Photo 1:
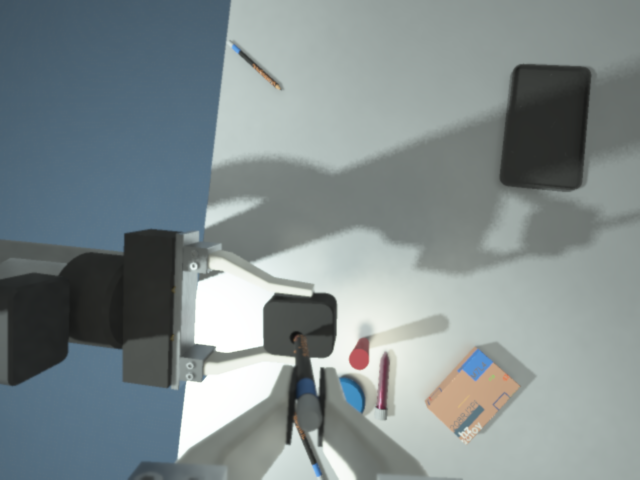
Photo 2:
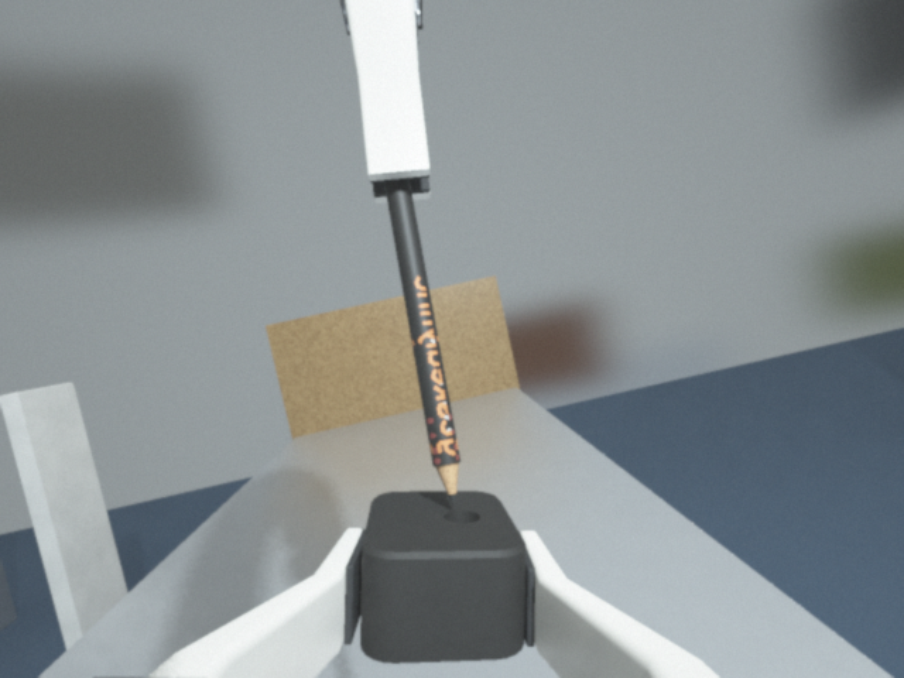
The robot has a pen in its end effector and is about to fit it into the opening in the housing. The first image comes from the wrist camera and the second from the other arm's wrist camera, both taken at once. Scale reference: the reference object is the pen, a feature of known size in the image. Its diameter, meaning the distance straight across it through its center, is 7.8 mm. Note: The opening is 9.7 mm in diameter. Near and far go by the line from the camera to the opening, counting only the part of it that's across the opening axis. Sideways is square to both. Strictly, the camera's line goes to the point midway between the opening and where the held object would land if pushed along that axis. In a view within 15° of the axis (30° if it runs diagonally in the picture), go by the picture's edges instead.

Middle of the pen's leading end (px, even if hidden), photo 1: [300, 337]
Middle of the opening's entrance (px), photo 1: [296, 338]
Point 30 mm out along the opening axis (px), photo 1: [286, 358]
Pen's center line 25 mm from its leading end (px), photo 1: [301, 345]
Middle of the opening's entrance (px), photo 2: [462, 516]
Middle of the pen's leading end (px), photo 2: [454, 503]
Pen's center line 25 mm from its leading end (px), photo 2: [437, 411]
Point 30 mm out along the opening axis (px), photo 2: [464, 402]
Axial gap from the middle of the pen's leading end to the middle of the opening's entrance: 2.6 mm
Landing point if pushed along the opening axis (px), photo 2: [453, 513]
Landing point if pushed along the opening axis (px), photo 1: [300, 335]
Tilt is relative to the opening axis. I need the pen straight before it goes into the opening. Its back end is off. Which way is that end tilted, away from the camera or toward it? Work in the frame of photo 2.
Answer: Away from the camera.
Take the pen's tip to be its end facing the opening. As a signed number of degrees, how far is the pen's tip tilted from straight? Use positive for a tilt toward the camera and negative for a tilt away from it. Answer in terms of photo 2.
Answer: +11°
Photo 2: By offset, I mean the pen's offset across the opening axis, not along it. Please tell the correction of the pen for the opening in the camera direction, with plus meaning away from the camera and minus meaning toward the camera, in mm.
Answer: -2.5 mm
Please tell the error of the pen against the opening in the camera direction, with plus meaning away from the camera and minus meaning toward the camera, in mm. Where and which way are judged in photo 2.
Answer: +2.5 mm
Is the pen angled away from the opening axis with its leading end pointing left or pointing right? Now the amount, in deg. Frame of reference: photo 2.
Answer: 12° right
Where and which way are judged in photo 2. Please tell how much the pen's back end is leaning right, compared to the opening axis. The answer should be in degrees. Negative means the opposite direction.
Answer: -12
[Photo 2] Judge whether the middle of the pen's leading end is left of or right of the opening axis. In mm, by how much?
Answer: 2.2 mm left
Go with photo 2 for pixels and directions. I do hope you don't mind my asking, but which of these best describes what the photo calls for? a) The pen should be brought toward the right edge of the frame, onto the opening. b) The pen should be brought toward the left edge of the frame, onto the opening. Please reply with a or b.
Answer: a
